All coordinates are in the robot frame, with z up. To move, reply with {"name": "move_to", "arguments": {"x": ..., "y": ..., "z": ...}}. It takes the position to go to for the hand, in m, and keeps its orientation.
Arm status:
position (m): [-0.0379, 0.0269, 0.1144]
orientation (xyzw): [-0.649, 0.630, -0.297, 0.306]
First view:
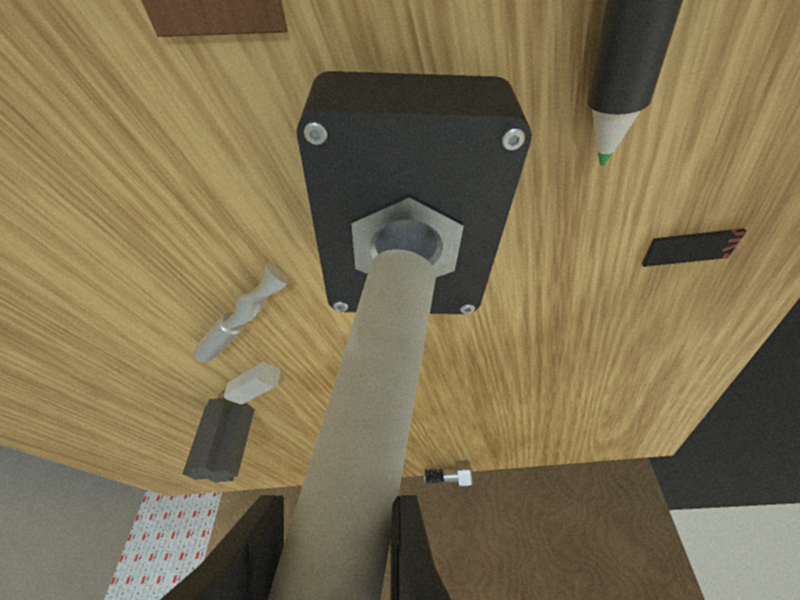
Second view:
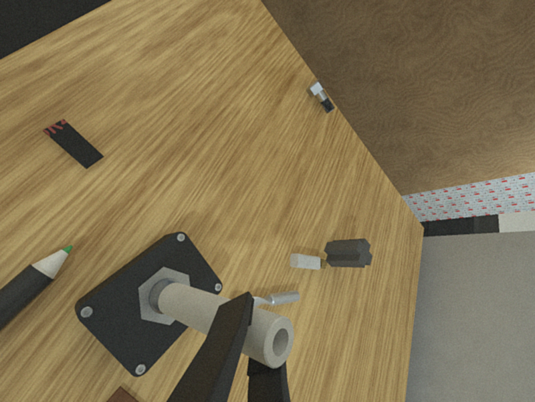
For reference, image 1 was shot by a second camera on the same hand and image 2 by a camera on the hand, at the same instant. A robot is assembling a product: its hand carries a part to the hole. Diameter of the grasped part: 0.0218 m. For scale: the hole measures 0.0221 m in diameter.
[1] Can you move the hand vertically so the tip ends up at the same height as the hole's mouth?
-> {"name": "move_to", "arguments": {"x": -0.0379, "y": 0.0269, "z": 0.1028}}

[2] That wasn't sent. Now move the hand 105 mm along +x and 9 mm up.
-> {"name": "move_to", "arguments": {"x": 0.0671, "y": 0.0269, "z": 0.1234}}
